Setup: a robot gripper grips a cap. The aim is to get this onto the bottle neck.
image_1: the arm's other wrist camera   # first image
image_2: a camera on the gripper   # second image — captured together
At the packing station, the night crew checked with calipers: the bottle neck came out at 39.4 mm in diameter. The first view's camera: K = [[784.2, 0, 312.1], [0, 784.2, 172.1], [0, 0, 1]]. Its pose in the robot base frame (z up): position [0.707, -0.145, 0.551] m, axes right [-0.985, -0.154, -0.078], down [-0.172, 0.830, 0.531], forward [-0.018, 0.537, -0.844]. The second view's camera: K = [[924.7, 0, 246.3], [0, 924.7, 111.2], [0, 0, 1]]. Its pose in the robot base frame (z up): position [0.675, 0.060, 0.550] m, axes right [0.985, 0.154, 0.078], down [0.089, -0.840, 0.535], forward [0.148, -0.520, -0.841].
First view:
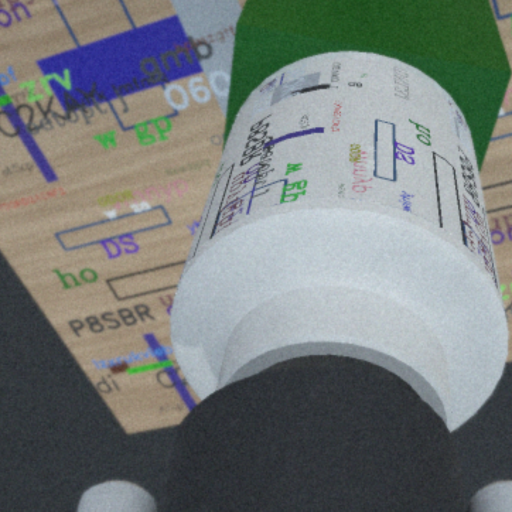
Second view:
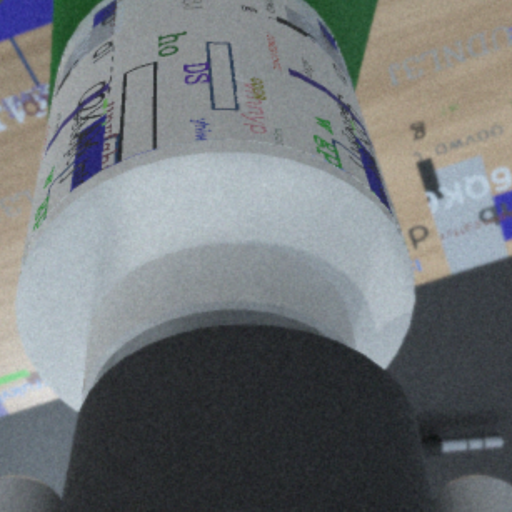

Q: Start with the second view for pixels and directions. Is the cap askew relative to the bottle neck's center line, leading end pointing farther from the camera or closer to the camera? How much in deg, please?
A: farther, 0.3°
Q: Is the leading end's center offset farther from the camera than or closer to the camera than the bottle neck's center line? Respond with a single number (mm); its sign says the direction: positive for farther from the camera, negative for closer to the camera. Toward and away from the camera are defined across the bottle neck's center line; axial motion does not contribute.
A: -1.1
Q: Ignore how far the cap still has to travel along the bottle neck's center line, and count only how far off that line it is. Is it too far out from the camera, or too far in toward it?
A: Too far in toward the camera, 1.1 mm.
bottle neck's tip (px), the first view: (330, 425)
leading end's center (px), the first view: (312, 467)
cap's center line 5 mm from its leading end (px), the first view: (312, 495)
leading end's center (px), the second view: (246, 445)
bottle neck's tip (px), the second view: (225, 408)
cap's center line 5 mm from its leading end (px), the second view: (246, 478)
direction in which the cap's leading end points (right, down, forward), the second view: [0.00, -0.53, 0.84]
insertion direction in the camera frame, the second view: [-0.08, -0.54, 0.84]
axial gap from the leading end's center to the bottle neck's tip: 7.2 mm
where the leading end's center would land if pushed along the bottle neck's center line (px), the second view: (242, 401)
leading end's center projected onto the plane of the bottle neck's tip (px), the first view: (316, 430)
